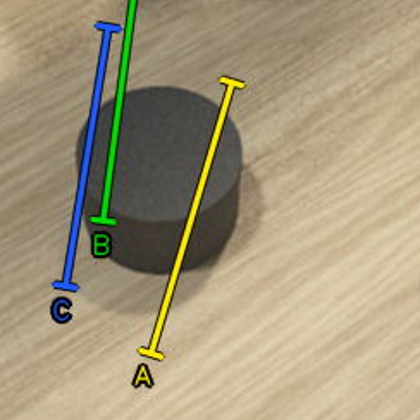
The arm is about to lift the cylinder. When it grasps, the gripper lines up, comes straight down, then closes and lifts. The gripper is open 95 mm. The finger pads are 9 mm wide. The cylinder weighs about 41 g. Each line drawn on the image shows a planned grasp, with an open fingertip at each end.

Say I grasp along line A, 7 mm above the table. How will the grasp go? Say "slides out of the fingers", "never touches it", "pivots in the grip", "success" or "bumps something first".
success
